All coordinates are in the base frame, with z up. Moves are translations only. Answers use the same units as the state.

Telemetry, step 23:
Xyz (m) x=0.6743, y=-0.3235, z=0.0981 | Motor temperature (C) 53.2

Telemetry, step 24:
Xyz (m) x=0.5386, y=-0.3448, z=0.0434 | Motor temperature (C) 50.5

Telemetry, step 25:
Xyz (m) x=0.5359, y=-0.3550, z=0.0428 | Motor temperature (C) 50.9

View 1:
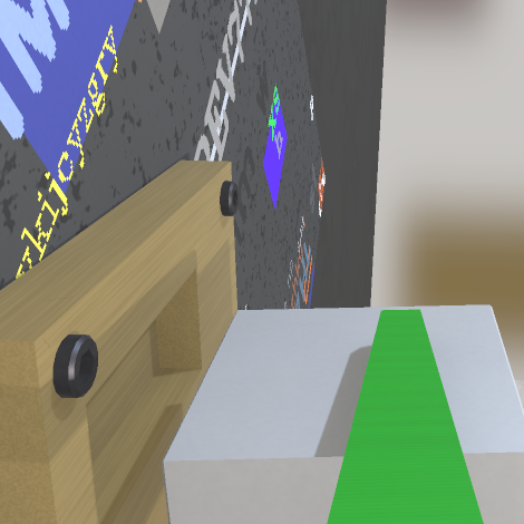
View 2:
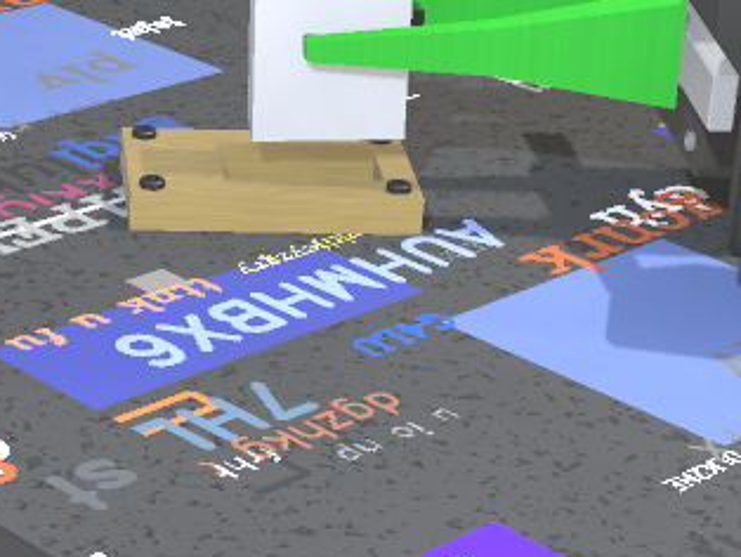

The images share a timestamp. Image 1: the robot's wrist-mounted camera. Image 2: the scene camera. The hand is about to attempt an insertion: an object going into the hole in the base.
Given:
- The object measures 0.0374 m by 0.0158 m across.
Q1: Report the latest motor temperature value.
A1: 50.9 C
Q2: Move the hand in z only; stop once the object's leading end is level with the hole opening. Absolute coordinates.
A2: x=0.5359, y=-0.3550, z=0.0339
